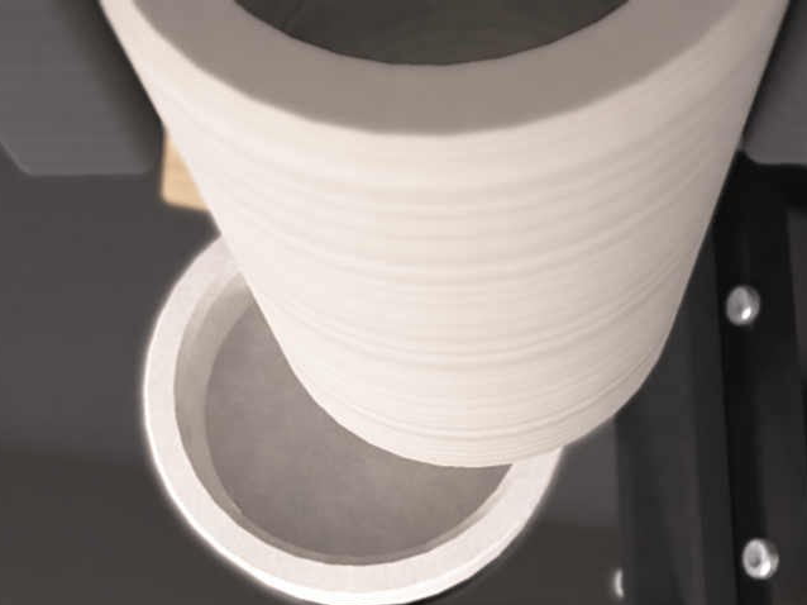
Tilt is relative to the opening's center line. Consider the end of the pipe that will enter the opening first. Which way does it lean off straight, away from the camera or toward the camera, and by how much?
Toward the camera, 4°

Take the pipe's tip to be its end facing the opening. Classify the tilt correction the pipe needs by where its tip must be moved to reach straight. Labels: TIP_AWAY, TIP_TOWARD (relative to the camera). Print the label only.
TIP_AWAY

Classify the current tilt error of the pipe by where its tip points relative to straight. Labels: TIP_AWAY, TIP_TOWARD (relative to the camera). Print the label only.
TIP_TOWARD

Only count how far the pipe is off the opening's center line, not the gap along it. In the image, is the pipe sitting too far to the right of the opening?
Yes

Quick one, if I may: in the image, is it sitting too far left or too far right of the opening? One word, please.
right

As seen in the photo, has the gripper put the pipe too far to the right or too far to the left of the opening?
It has put it too far to the right.

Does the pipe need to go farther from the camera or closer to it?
Closer to the camera, by 4 mm.

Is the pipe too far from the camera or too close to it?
Too far from the camera, by 4 mm.

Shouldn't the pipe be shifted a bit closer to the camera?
Yes

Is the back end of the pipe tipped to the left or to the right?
left
